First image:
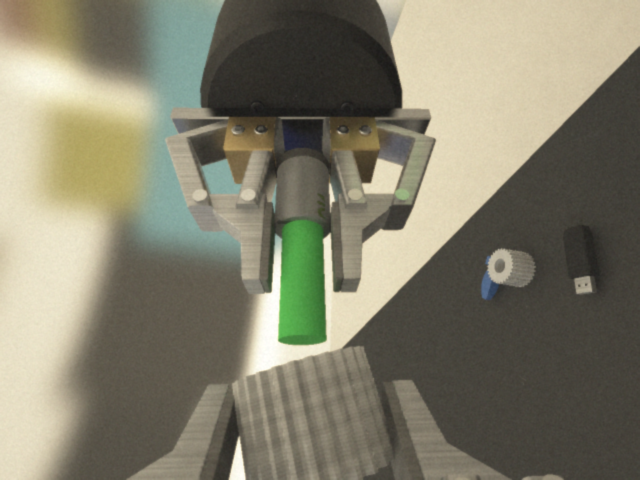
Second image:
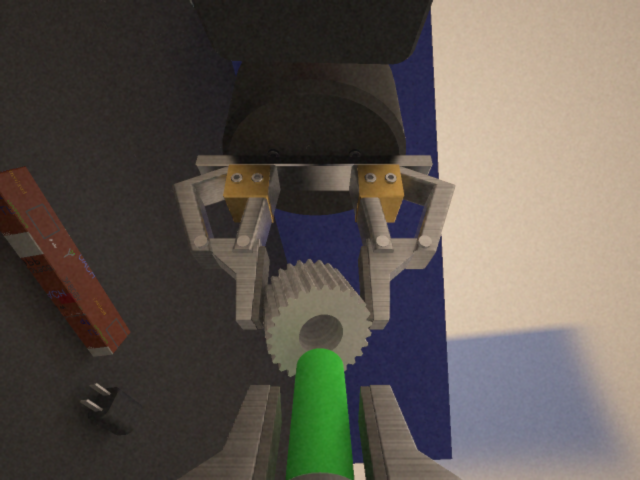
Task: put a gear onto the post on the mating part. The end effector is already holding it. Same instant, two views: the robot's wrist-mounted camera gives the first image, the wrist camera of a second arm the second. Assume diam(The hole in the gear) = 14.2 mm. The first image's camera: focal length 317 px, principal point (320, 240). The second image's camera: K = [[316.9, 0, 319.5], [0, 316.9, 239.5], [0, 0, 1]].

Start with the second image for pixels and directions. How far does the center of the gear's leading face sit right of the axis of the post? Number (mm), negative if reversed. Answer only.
0.4
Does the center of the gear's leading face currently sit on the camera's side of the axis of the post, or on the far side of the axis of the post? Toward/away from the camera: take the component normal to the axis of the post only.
camera's side
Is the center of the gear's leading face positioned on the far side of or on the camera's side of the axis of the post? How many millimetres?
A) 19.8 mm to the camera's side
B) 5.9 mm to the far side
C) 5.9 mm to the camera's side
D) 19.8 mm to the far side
C
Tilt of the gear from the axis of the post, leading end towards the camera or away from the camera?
towards
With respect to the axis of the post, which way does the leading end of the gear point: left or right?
right
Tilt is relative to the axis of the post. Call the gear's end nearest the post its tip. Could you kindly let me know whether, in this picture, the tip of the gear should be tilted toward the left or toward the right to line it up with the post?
The tip should be tilted toward the left.
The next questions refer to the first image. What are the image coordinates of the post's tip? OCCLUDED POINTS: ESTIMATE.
(302, 340)
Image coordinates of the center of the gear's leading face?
(299, 366)
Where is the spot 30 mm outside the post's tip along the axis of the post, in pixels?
(301, 471)
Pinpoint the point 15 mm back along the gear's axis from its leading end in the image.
(315, 432)
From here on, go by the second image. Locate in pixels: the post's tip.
(320, 367)
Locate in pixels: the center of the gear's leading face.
(321, 335)
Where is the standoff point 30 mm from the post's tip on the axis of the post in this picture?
(320, 311)
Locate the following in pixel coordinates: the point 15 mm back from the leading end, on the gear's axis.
(310, 311)
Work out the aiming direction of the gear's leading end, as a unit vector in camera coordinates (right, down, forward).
[0.24, 0.27, -0.93]
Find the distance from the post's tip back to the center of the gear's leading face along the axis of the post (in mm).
7.6
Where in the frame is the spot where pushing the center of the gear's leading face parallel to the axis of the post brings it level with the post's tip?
(321, 351)
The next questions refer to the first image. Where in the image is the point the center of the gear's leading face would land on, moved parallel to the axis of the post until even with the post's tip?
(300, 335)
